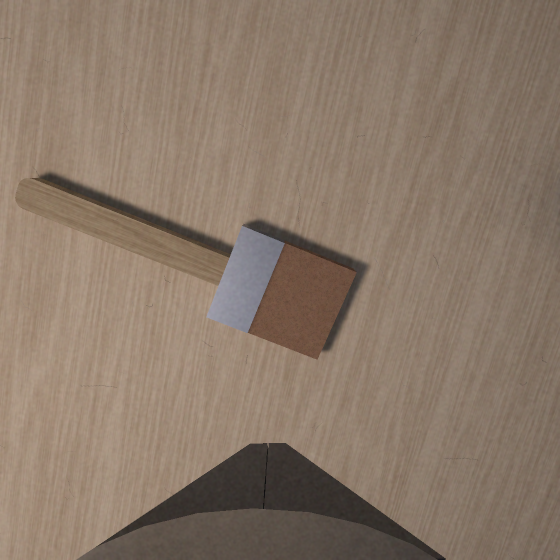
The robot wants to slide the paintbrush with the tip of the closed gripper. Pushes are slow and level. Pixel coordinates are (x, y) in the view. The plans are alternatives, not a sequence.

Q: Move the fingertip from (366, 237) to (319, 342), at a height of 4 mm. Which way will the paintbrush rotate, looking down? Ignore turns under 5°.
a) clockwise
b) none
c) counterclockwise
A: a

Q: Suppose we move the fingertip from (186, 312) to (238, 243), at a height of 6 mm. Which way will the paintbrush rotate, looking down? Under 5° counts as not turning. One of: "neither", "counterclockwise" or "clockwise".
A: clockwise

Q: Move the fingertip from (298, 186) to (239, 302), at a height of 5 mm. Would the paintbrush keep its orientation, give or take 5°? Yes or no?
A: No

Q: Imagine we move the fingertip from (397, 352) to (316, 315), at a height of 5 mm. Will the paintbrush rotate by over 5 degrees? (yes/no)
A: no

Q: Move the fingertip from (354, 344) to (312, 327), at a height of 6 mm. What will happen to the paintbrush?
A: It slides along with almost no turn.

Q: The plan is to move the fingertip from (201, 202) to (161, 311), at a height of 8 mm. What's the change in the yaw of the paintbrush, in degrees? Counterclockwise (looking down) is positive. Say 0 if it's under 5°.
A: 35
